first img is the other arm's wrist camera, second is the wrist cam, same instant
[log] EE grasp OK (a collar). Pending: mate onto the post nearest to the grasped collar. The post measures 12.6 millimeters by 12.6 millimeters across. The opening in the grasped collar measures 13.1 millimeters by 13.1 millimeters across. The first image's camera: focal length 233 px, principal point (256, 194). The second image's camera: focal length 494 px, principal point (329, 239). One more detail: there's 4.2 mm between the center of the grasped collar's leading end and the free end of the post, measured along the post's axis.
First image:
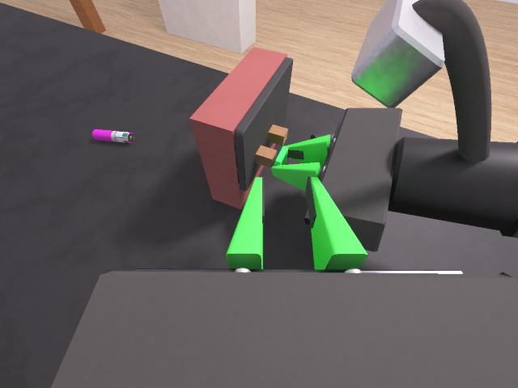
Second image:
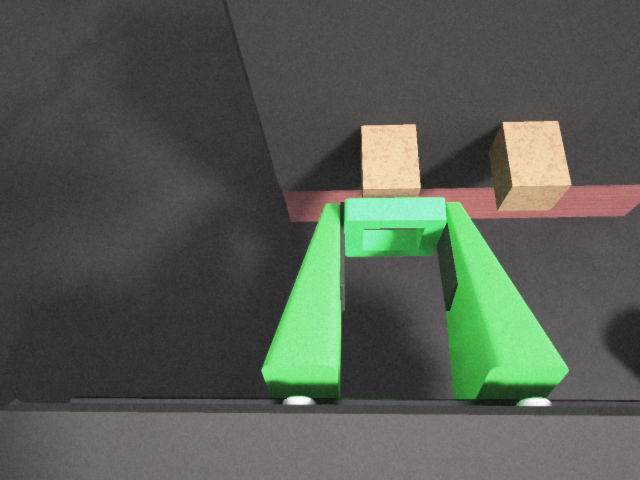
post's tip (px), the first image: (274, 159)
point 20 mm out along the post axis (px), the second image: (394, 284)
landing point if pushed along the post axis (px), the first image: (274, 159)
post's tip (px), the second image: (389, 201)
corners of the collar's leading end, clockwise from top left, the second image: (344, 197), (445, 196), (430, 235), (345, 236)
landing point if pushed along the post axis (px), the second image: (390, 201)
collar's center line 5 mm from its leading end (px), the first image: (283, 162)
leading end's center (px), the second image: (390, 218)
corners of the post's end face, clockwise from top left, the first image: (277, 150), (276, 159), (271, 168), (272, 159)
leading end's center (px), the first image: (278, 160)
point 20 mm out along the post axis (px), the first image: (294, 165)

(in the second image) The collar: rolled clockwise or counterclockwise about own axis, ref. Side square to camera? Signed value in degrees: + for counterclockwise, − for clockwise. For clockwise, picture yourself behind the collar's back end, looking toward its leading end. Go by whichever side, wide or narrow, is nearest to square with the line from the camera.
-5
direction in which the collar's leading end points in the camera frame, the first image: [-0.92, -0.33, 0.22]

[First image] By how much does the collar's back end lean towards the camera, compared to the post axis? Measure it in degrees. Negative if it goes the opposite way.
1
